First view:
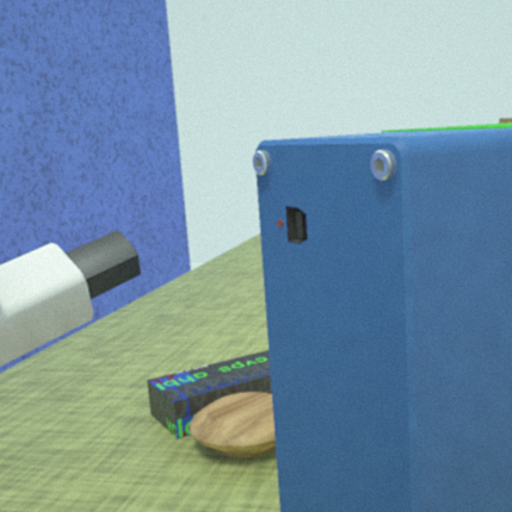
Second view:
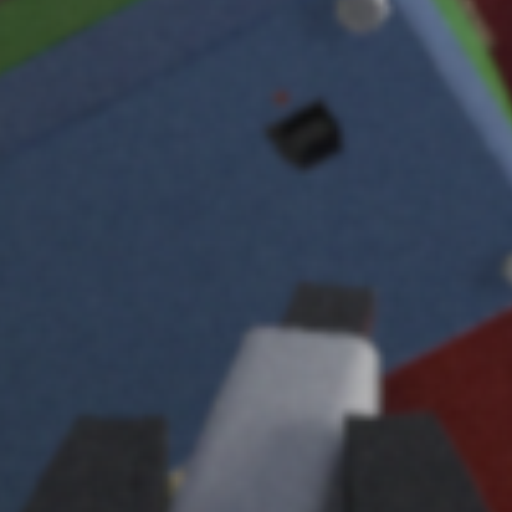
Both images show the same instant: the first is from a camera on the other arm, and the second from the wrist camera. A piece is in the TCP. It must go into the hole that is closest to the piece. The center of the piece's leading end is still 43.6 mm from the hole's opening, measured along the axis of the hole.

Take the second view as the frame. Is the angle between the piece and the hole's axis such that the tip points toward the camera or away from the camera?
Toward

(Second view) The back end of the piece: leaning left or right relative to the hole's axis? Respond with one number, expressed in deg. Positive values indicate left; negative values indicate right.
+14.5

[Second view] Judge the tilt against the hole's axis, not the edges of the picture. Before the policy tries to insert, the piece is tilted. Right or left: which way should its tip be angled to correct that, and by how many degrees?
Left, 14.5 degrees

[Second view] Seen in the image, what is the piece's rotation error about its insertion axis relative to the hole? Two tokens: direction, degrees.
clockwise 30.0

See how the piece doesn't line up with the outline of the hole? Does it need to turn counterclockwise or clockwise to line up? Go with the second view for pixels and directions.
counterclockwise

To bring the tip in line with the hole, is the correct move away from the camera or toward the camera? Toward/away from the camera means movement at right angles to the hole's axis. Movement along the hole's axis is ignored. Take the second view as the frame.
Toward
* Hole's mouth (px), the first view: (296, 225)
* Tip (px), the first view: (130, 253)
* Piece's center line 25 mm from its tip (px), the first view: (6, 312)
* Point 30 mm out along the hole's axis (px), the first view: (184, 243)
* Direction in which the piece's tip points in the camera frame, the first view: [0.73, -0.43, 0.53]
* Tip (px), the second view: (337, 311)
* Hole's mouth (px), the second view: (307, 137)
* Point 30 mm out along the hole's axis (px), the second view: (314, 233)
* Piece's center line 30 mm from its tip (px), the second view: (267, 496)
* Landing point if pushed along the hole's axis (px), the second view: (322, 157)
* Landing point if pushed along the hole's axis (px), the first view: (305, 225)

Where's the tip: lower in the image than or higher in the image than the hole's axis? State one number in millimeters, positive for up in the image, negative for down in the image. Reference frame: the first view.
-0.4

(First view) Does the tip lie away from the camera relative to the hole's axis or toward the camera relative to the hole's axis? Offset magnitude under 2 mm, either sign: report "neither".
Toward

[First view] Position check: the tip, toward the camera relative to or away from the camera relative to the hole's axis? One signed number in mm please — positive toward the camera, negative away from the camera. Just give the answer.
+3.5
